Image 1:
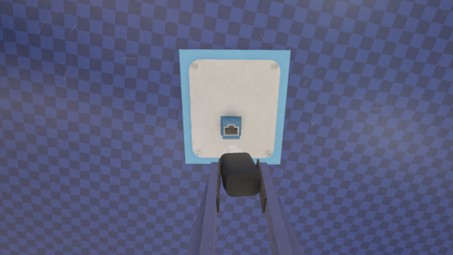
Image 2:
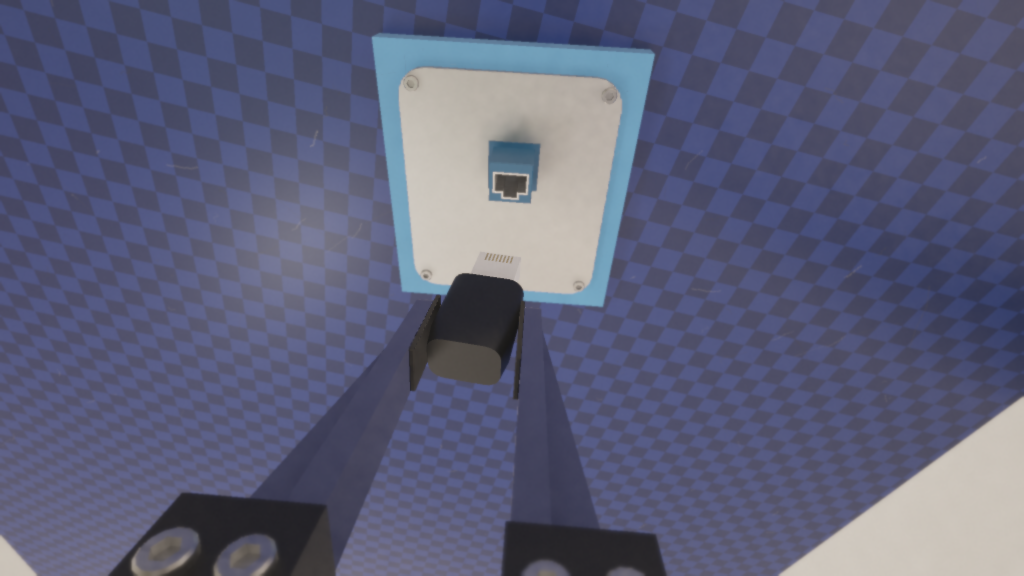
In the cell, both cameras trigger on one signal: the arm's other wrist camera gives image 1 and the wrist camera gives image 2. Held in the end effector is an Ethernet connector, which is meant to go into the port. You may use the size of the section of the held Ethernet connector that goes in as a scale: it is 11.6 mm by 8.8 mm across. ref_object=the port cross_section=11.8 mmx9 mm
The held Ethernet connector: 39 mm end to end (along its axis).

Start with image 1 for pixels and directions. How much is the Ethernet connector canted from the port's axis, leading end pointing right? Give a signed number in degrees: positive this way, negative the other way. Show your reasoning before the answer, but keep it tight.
Leading end at (231, 152)
30 mm back along its center line: (240, 175)
If it were straight, that would be at (233, 176)
The difference has a component of 7.0 px right
At about 1.94 px/mm, that's 7.0 / 1.94 = 3.6 mm
Its rear end leans asin(3.6 / 30) = 7° that way, so its leading end points left
So: -7
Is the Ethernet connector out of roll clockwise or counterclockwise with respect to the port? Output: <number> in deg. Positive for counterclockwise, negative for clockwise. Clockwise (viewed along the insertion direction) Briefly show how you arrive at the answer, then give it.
Across its leading end, its midline runs from (222, 153) to (240, 152)
Matched to the port, that would run from (222, 153) to (240, 152)
So it's rolled about 0°
So: 0
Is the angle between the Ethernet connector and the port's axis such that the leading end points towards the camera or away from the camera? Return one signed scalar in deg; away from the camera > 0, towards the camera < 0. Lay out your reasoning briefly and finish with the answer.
Leading end at (231, 152)
30 mm back along its center line: (240, 175)
If it were straight, that would be at (233, 176)
The difference has a component of 0.5 px towards the camera
At about 1.72 px/mm, that's 0.5 / 1.72 = 0.3 mm
Its rear end leans asin(0.3 / 30) = 1° that way, so its leading end points away from the camera
So: 1
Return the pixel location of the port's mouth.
(231, 131)
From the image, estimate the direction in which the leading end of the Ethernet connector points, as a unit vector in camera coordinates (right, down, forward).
[-0.12, -0.27, 0.95]
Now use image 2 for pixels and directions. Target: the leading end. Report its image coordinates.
(500, 263)
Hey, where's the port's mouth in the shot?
(510, 183)
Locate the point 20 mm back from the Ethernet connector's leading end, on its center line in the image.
(484, 307)
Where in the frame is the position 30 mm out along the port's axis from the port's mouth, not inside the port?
(504, 222)
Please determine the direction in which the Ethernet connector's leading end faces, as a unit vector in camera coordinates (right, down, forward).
[0.18, -0.59, 0.79]
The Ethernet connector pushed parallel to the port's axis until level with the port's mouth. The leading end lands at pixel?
(512, 188)
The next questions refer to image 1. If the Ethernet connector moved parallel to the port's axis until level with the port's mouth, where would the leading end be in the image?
(230, 129)
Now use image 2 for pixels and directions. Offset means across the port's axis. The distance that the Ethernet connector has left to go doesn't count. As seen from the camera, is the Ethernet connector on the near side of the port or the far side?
far
